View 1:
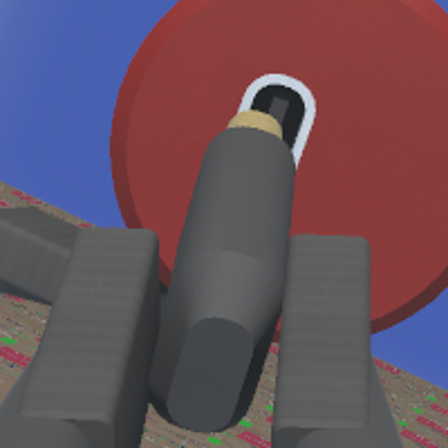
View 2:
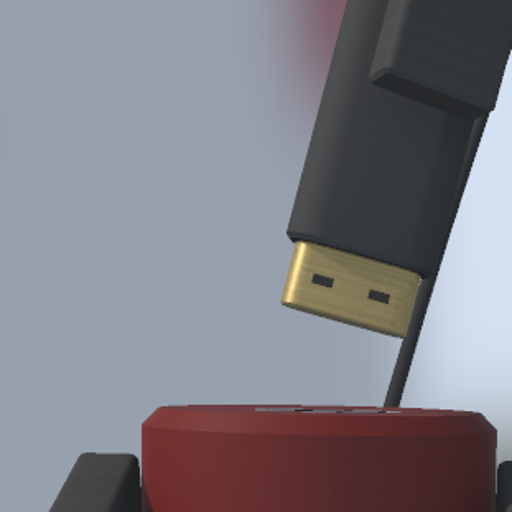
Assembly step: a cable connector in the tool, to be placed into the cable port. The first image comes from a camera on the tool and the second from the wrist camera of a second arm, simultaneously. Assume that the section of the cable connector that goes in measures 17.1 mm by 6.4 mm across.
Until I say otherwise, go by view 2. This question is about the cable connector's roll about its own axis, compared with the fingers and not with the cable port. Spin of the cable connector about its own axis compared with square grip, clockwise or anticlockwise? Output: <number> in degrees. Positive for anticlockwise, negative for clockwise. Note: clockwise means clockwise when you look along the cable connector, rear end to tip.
-15.1
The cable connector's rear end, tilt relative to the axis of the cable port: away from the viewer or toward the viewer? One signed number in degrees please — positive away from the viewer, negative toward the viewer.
3.1
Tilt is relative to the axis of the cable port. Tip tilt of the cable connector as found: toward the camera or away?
As found, the tip is tilted 3.1° toward the camera.
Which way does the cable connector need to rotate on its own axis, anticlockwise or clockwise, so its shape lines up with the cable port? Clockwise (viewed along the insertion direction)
clockwise
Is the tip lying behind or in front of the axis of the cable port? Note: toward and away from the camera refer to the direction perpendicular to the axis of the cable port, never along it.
in front
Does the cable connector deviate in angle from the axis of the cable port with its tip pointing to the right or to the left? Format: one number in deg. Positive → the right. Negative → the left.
-14.1
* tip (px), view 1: [241, 177]
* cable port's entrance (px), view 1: [262, 153]
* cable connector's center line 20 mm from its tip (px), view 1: [229, 252]
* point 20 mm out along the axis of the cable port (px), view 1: [256, 178]
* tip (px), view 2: [342, 321]
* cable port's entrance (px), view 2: [328, 411]
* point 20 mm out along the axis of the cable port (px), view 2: [330, 259]
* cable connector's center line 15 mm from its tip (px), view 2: [372, 210]
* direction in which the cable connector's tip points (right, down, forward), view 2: [-0.26, 0.97, 0.03]
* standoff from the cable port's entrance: 12 mm
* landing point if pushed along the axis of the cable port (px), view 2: [341, 411]
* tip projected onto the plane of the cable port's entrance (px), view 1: [245, 162]
